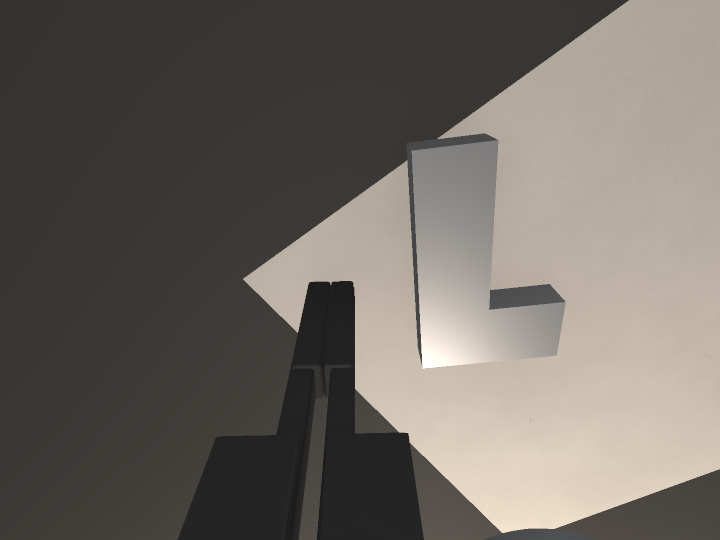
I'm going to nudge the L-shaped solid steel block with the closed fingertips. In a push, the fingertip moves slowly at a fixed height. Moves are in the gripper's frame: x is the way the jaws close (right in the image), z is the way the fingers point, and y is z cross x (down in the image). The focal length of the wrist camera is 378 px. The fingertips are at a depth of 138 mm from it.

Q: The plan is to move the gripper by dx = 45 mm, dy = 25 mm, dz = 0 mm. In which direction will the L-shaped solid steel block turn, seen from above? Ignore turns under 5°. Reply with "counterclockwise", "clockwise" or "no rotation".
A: counterclockwise
